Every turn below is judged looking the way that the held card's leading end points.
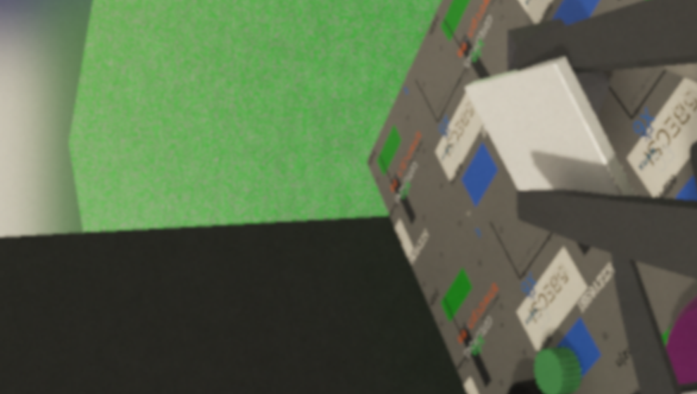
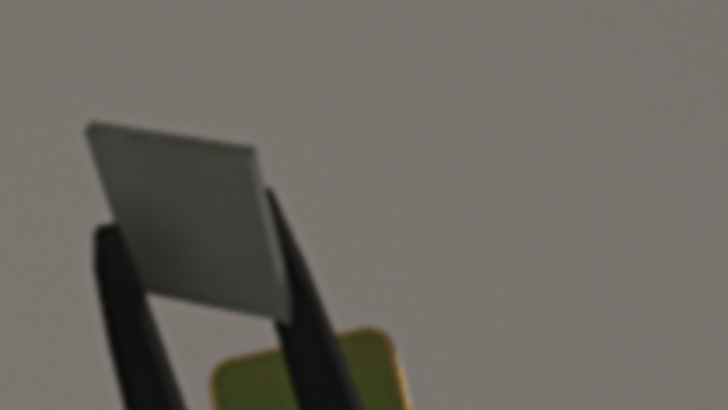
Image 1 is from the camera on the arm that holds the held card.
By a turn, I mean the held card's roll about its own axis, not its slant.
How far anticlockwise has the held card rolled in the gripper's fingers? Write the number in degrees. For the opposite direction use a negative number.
28.9
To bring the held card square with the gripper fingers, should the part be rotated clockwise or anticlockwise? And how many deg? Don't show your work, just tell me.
clockwise, 28.9°
